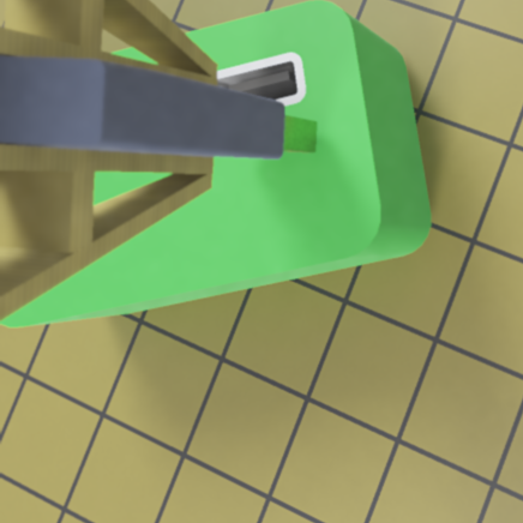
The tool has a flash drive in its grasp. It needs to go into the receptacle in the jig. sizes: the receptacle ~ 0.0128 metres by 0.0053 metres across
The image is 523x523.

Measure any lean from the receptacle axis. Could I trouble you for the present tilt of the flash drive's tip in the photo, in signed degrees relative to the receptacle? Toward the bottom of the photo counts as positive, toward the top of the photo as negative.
-4°
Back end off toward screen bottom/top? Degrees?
Toward screen bottom, 4°
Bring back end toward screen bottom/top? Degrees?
Toward screen top, 4°
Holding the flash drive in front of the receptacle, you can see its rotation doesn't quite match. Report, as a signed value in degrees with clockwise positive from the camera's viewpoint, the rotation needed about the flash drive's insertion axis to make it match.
-14 degrees
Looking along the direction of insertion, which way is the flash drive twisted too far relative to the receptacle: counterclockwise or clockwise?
clockwise
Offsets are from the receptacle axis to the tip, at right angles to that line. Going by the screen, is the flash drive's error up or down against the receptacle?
The error is down on the screen.
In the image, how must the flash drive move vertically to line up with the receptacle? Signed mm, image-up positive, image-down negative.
+6 mm
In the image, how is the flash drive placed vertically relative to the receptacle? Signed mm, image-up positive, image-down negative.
-6 mm
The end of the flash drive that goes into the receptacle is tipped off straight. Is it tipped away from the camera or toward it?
away
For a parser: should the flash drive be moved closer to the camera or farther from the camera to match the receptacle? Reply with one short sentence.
It should be moved farther from the camera.
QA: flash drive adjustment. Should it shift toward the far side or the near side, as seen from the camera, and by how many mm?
Far side, 7 mm
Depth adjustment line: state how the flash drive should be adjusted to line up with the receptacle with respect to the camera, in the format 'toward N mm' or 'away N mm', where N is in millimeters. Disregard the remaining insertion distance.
away 7 mm
